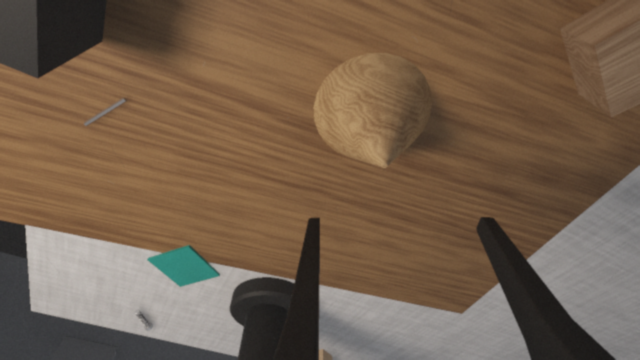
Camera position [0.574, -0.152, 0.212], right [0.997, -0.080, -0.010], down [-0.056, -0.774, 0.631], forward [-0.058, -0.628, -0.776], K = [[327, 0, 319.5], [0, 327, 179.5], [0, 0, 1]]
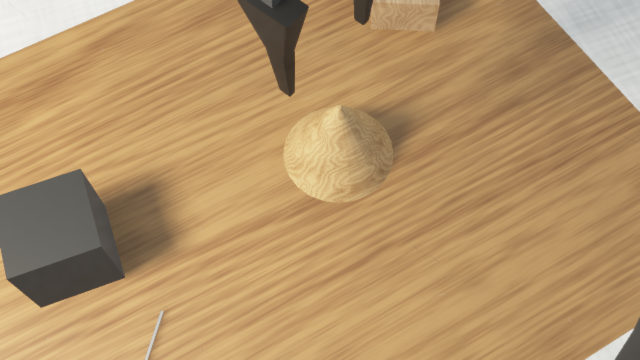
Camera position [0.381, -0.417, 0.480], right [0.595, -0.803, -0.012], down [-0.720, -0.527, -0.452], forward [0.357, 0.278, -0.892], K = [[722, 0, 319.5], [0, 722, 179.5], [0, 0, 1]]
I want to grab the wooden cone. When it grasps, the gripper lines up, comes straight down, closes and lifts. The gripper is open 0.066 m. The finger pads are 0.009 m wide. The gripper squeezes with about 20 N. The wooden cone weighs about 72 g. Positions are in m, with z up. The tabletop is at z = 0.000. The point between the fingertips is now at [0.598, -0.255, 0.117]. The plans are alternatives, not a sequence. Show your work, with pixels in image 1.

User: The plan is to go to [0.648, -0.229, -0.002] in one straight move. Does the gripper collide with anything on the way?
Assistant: Path of the gripper's tip: [398, 223] to [448, 55]
Height above the table: 0.117 m to -0.002 m
After 0.110 m, a finger hits the wooden cone at [384, 83].
Answer: Yes

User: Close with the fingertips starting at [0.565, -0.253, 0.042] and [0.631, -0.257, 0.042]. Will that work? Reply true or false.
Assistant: Open fingertips: [321, 131] and [432, 130]
Their height above the table: 0.042 m
Way in: clear.
The fingers overlap it by 0.016 m from their tips.
They meet a corner or a slope.
That's too steep for friction to hold.
Answer: false
